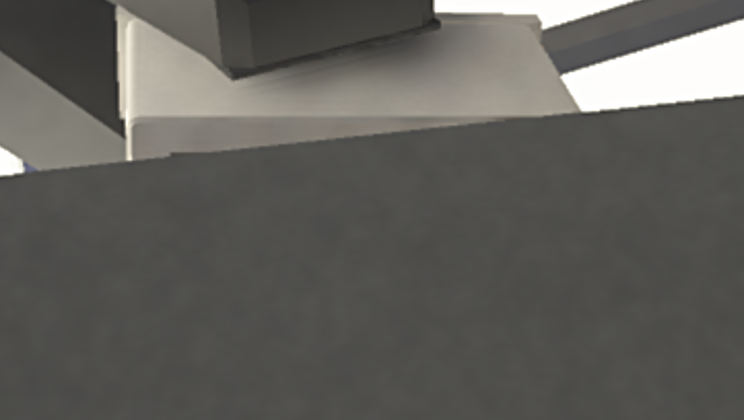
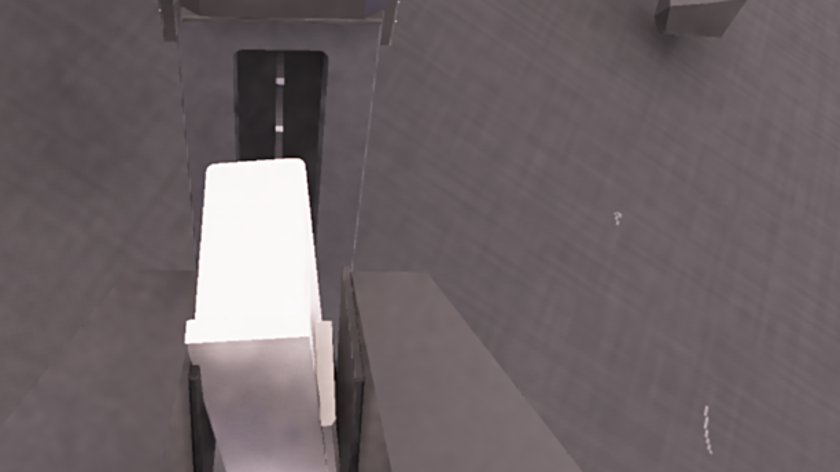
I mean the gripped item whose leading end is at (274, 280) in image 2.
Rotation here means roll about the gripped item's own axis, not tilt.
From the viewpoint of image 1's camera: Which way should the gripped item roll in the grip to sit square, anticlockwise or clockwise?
Anticlockwise
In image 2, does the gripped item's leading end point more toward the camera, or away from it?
Away
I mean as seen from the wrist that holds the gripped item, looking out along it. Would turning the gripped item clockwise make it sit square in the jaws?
Yes
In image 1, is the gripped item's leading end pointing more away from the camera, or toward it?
Toward
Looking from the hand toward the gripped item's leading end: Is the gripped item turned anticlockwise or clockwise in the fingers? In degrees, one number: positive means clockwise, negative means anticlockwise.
-6
